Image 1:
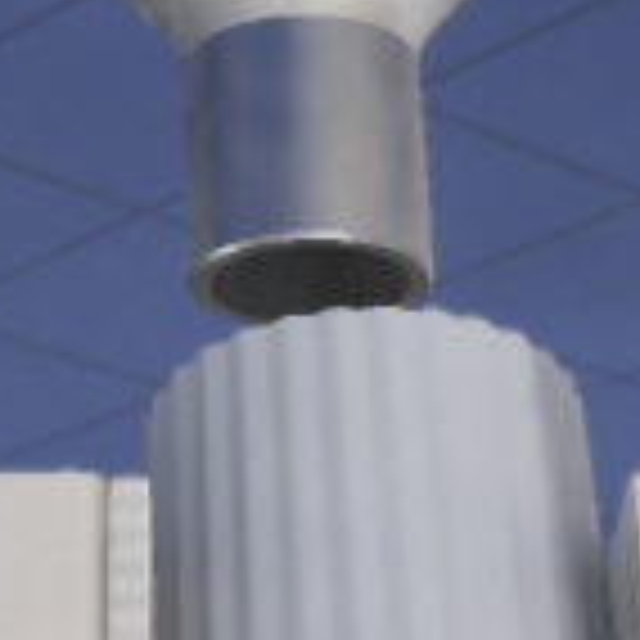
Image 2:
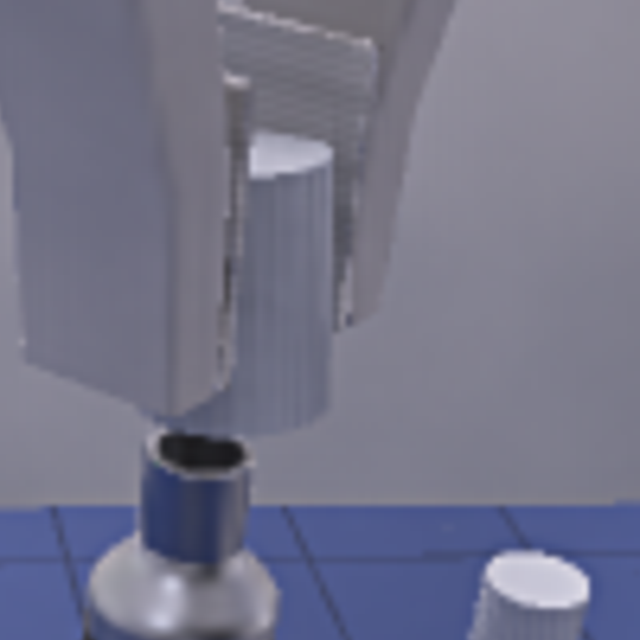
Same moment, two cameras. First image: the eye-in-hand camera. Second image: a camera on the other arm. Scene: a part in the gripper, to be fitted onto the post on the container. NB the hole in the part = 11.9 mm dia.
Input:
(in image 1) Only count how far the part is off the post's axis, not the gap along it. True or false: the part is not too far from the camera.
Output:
False
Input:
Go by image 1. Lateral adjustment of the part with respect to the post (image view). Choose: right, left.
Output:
Left
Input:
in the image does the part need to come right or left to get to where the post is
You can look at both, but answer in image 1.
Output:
left
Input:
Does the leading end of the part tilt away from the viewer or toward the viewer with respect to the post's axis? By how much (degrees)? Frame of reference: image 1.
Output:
away, 9.3°
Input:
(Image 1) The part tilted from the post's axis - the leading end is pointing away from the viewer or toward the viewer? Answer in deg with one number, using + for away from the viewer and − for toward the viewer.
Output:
9.3
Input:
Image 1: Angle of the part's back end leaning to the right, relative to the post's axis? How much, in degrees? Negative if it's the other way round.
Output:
1.2
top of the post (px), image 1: (310, 285)
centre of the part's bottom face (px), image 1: (364, 423)
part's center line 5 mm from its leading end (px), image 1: (374, 554)
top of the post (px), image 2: (201, 449)
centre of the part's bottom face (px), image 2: (234, 403)
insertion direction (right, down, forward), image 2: [-0.13, 0.83, 0.54]
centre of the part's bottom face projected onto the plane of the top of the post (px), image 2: (228, 449)
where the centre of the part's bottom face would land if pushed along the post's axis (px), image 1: (357, 300)
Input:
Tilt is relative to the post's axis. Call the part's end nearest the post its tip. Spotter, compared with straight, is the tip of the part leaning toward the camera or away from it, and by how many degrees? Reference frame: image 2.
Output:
Toward the camera, 5.6°
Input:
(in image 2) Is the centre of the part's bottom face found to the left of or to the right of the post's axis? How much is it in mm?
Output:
right, 2.5 mm
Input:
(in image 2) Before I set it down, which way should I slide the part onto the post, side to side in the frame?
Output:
Left
